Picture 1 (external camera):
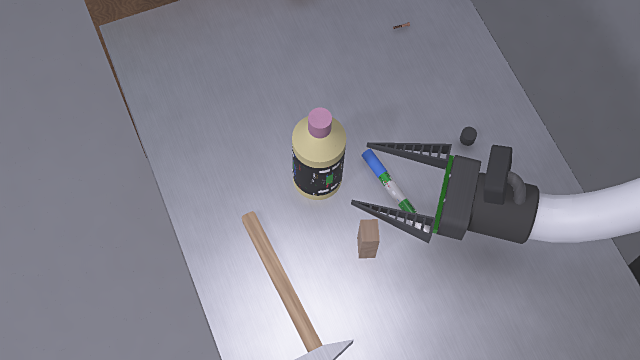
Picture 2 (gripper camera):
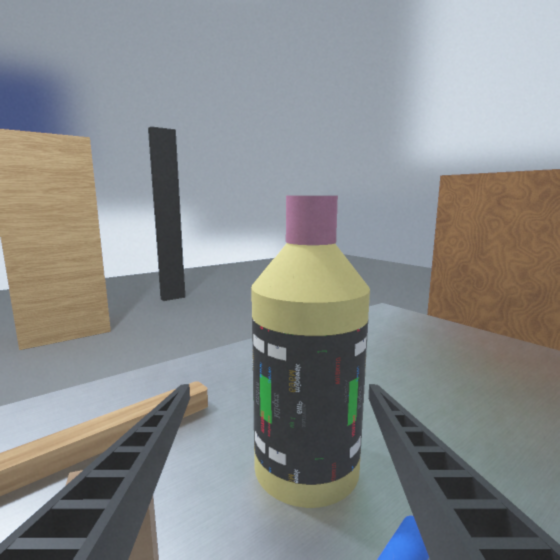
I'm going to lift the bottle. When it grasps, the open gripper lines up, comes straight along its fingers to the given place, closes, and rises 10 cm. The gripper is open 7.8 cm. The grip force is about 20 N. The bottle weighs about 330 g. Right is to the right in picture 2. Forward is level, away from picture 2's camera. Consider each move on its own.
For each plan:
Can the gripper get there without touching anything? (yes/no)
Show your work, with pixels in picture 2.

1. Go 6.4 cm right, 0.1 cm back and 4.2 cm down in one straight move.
Path of the gripper's tip: (279, 391) to (419, 475)
Height above the table: 8.4 cm to 4.2 cm
Nothing is in the way.
Answer: yes

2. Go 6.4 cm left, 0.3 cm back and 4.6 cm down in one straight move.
Path of the gripper's tip: (279, 391) to (138, 486)
Height above the table: 8.4 cm to 3.9 cm
After 2.4 cm, a finger hits the tall block at (62, 518).
Answer: no

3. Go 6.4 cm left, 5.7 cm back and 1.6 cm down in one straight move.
Path of the gripper's tip: (279, 391) to (58, 540)
Height above the table: 8.4 cm to 6.9 cm
Nothing is in the way.
Answer: yes
